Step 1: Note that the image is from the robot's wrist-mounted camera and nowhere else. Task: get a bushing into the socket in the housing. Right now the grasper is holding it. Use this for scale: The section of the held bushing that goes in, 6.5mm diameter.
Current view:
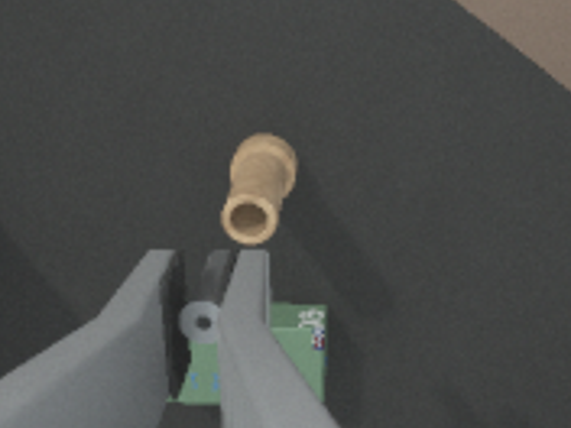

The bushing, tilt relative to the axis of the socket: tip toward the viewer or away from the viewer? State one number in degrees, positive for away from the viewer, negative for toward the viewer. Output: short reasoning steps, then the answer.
Tip at (223, 263)
20 mm back along its center line: (206, 313)
If it were straight, that would be at (207, 317)
The difference has a component of 3.9 px toward the viewer
At about 4.69 px/mm, that's 3.9 / 4.69 = 0.8 mm
Its back end leans asin(0.8 / 20) = 2° that way, so its tip points away from the viewer
So: +2

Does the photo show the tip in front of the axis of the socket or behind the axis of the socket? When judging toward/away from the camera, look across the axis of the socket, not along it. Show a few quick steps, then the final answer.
Tip at (223, 263), socket at (249, 220)
Gap along the axis ≈ 26.8 mm
Pushed straight in, it lands at (241, 206)
Its miss has a component of 11.3 px toward the viewer
Scale that way ≈ 3.98 px/mm
Offset = 11.3 / 3.98 = 2.8 mm
So: in front
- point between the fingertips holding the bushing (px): (210, 307)
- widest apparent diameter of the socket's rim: 38 px
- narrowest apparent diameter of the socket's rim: 33 px
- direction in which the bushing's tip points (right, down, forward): [0.03, -0.50, 0.87]
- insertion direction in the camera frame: [0.03, -0.54, 0.84]
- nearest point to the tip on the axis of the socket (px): (232, 279)
